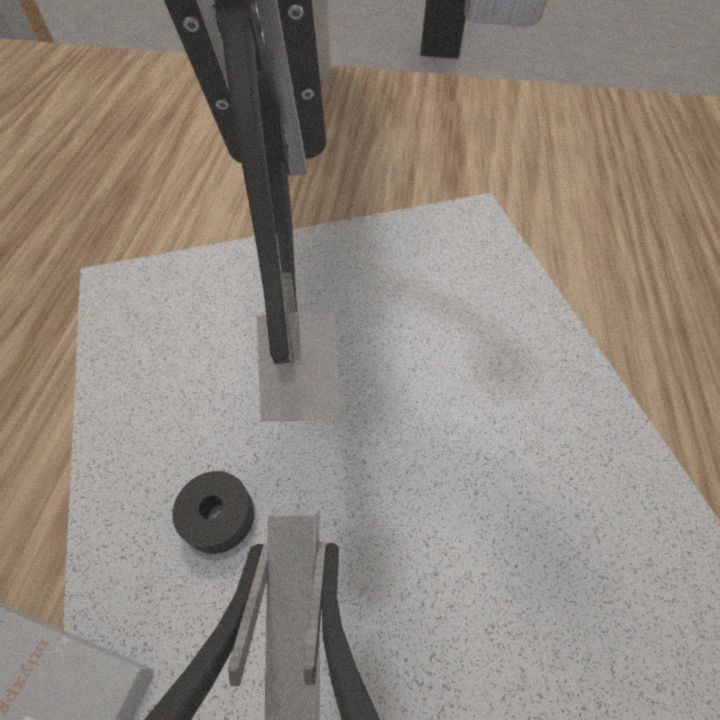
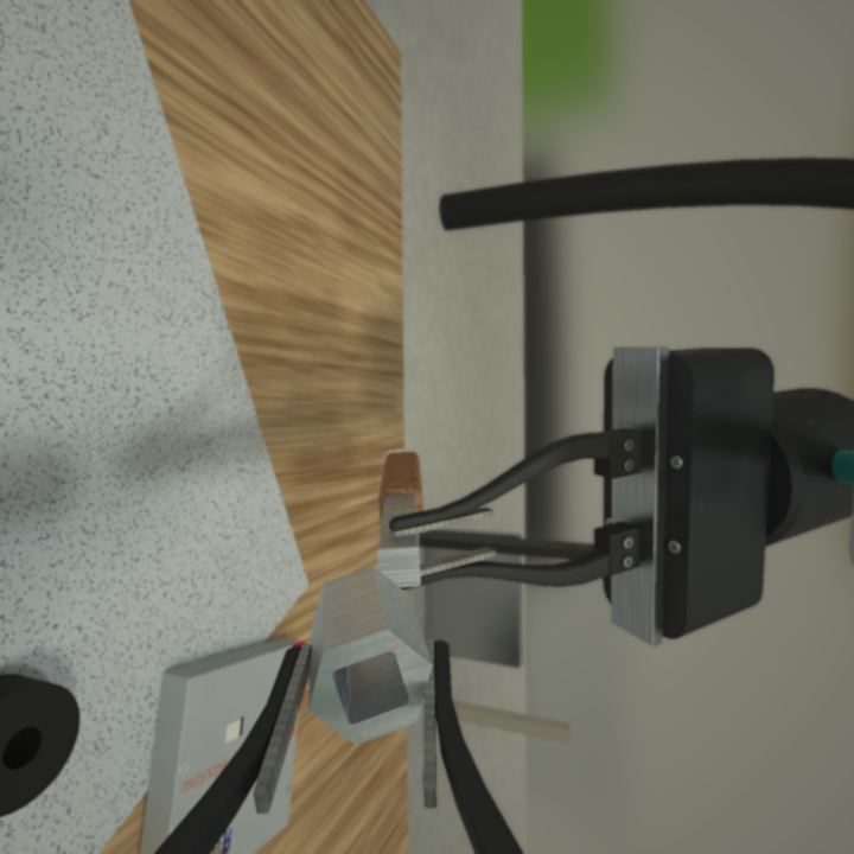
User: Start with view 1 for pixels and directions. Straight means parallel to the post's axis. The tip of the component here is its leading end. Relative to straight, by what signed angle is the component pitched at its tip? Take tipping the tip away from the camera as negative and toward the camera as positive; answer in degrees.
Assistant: -8°
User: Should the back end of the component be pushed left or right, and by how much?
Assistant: Right, 3°
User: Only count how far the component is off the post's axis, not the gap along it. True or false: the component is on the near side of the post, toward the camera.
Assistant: False
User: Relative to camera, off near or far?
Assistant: Far
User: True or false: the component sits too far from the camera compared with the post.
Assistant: True
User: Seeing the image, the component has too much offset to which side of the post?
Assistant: The right
